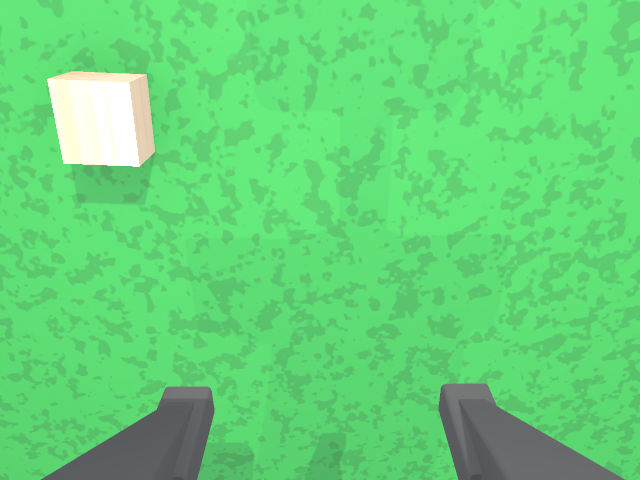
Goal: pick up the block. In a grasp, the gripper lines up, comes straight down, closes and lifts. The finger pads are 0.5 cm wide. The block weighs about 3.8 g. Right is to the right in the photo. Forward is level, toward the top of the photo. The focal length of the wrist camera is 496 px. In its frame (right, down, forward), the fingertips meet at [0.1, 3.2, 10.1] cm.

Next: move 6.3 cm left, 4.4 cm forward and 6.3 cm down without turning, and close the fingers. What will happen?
It's held firmly, and lifts cleanly.
